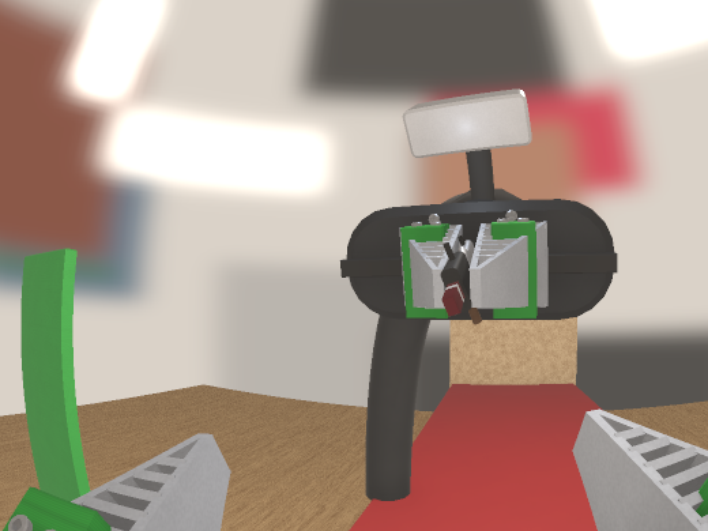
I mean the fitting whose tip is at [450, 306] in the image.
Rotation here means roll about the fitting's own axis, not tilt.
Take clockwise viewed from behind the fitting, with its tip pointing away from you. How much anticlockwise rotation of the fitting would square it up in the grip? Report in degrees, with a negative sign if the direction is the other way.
+18
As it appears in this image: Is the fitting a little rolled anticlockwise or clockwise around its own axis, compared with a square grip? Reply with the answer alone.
anticlockwise
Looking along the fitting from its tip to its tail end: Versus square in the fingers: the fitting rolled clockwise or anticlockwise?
anticlockwise
